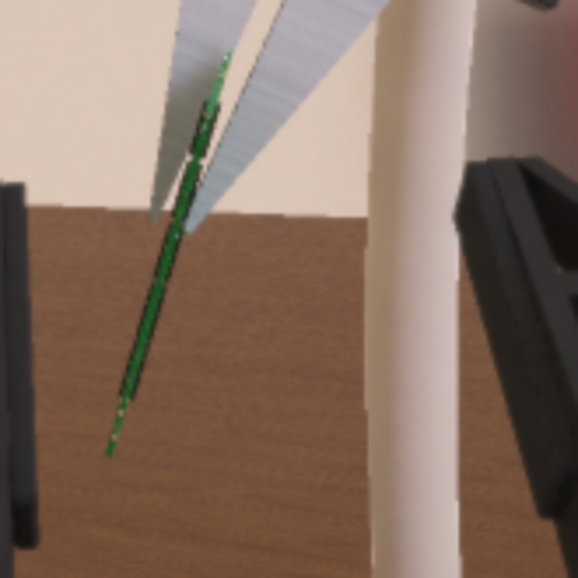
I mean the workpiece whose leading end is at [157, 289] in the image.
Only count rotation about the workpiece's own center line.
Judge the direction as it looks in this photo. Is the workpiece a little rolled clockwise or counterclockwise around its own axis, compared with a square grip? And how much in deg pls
8.0° counterclockwise
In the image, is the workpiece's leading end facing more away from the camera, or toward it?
Toward
